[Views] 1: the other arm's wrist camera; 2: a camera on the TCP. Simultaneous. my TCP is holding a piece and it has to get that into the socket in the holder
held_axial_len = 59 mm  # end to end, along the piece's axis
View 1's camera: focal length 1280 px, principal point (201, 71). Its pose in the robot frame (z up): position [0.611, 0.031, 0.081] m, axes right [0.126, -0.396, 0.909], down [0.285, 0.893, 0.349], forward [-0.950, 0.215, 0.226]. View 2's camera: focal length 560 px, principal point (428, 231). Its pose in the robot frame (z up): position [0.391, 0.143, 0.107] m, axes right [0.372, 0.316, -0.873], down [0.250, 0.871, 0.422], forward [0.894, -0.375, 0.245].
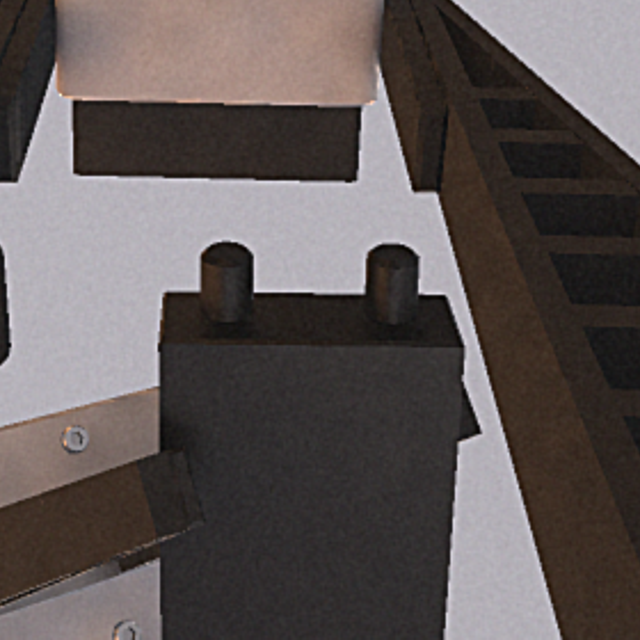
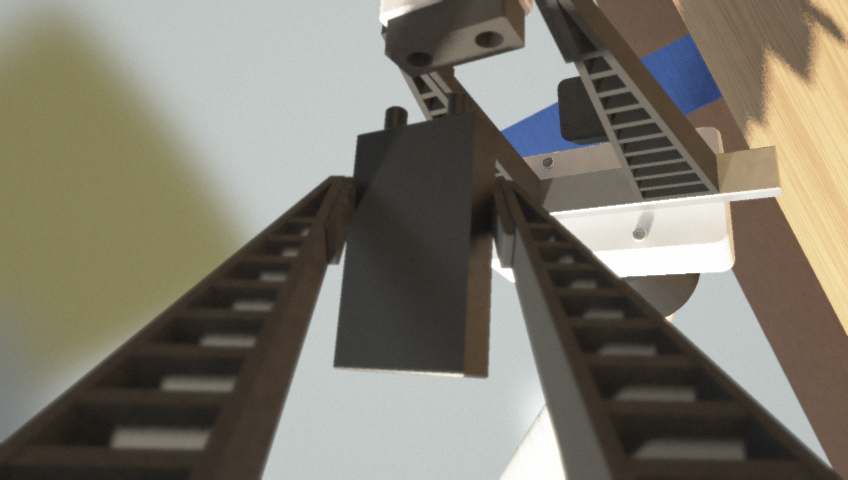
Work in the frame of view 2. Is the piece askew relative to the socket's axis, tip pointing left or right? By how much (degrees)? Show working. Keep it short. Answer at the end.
Tip at (427, 103)
50 mm back along its center line: (411, 326)
If it were straight, that would be at (417, 327)
The difference has a component of 5.5 px left
At about 4.93 px/mm, that's 5.5 / 4.93 = 1.1 mm
Its rear end leans asin(1.1 / 50) = 1° that way, so its tip points right
Answer: 1° right
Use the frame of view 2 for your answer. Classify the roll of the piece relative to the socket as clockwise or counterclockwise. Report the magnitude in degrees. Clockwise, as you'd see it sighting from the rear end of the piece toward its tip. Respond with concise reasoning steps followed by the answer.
Across its tip, its midline runs from (387, 112) to (470, 93)
Matched to the socket, that would run from (387, 112) to (470, 93)
So it's rolled about 0°
Answer: 0°
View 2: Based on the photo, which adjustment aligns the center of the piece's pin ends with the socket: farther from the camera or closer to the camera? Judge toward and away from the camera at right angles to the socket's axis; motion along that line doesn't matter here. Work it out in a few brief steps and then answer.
View 2: tip at (427, 103), socket at (453, 50)
View 1: tip at (310, 251), socket at (215, 158)
Let g be the gap along the axis, d the offset away from view 2's camera, and s the offset to the right in view 2
s ≈ -5.2 mm
In view 2 it looks 11.5 mm out along the axis: 0.84 g + 0.54 d + 0.01 s = 11.5
In view 1 it looks 9.6 mm across the axis (right is positive): 0.5 d - 0.86 s = 9.6
Solving: g = 7.2 mm, d = 10.3 mm
Answer: Closer
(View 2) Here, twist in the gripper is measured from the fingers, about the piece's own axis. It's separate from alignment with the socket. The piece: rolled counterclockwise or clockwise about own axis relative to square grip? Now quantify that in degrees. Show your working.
Across its tip, its midline runs from (387, 112) to (470, 93)
Square in the fingers, that would run from (379, 100) to (475, 106)
So it's rolled about 31° counterclockwise
Answer: 31° counterclockwise
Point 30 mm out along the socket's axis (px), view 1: (209, 416)
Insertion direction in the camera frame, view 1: [0.02, -0.96, -0.28]
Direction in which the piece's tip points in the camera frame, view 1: [0.00, -0.95, -0.30]
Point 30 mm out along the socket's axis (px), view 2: (448, 184)
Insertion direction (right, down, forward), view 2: [0.04, -0.97, 0.25]
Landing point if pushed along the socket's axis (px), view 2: (428, 74)
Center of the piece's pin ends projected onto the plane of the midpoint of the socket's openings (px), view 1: (313, 182)
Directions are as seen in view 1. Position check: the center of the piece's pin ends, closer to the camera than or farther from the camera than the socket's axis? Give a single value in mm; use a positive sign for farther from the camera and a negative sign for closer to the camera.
-5.8
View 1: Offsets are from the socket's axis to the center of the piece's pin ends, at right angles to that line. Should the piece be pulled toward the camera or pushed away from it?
pushed
